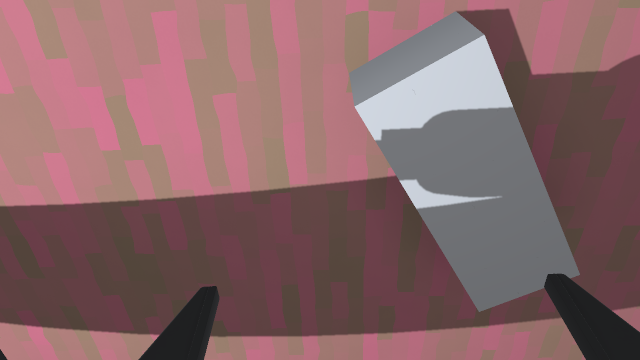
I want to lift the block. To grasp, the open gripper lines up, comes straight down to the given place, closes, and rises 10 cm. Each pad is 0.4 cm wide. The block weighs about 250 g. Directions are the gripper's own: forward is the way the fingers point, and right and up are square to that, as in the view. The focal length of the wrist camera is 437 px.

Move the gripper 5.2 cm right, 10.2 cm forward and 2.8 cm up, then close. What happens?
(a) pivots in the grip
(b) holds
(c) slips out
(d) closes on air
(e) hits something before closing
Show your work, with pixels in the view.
Open fingertips: (384, 47) and (582, 36)
Their height above the table: 1.8 cm
Way in: clear.
The fingers overlap it by 2.2 cm from their tips.
They meet a corner or a slope.
That's too steep for friction to hold.
Answer: c

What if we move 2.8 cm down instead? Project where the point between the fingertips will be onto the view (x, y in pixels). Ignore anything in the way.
(377, 357)

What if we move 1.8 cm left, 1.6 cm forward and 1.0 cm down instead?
(309, 271)
